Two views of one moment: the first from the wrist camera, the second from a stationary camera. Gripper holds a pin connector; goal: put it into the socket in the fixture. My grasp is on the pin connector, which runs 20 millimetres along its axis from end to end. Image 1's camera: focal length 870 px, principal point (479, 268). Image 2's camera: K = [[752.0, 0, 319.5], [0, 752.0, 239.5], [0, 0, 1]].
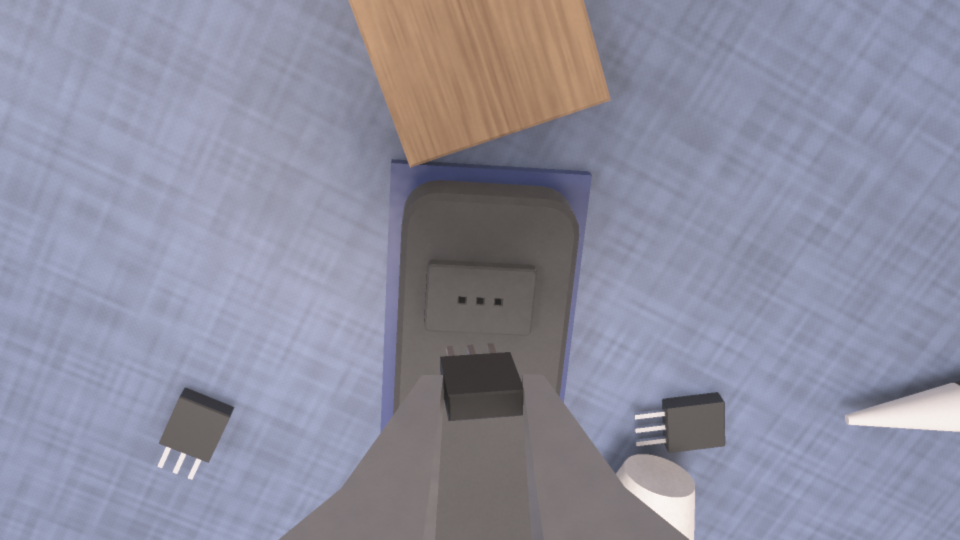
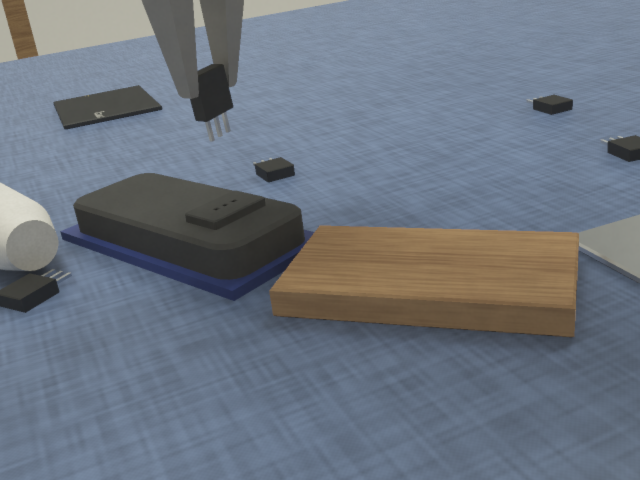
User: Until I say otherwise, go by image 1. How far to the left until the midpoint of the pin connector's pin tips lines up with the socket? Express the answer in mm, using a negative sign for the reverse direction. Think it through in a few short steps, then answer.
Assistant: Tip at (469, 347), socket at (480, 301)
Gap along the axis ≈ 20.5 mm
Pushed straight in, it lands at (466, 300)
Its miss has a component of 14.0 px to the left
Scale that way ≈ 5.2 px/mm
Offset = 14.0 / 5.2 = 2.7 mm
Answer: -2.7
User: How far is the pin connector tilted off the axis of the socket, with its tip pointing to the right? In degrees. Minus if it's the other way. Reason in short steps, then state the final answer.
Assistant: Tip at (469, 347)
10 mm back along its center line: (477, 375)
If it were straight, that would be at (472, 375)
The difference has a component of 5.7 px to the right
At about 6.27 px/mm, that's 5.7 / 6.27 = 0.9 mm
Its back end leans asin(0.9 / 10) = 5° that way, so its tip points to the left
Answer: -5
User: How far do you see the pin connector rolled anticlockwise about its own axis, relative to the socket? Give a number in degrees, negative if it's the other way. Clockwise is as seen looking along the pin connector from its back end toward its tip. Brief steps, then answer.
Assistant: Across its tip, its midline runs from (446, 349) to (493, 346)
Matched to the socket, that would run from (446, 347) to (493, 347)
So it's rolled about 5° anticlockwise
Answer: 5
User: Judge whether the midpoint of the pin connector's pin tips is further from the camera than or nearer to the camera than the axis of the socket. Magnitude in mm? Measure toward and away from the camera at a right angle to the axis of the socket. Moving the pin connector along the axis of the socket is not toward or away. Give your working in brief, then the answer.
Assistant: Image 1: tip at (469, 347), socket at (480, 301)
Image 2: tip at (220, 136), socket at (225, 204)
Let g be the gap along the axis, d the offset away from image 1's camera, and s the offset to the right in image 1
s ≈ -2.7 mm
In image 1 it looks 7.6 mm out along the axis: 0.4 g + 0.92 d + 0.02 s = 7.6
In image 2 it looks 19.8 mm out along the axis: 0.94 g + 0.23 d - 0.26 s = 19.8
Solving: g = 20.5 mm, d = -0.6 mm
Answer: 0.6 mm nearer
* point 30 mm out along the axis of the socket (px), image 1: (489, 374)
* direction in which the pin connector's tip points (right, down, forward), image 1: [-0.14, -0.36, 0.92]
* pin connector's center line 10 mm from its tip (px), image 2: (212, 103)
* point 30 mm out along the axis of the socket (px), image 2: (207, 106)
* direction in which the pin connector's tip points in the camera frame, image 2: [0.17, 0.87, 0.47]
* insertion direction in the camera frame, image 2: [0.11, 0.91, 0.41]
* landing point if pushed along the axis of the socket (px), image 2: (231, 201)
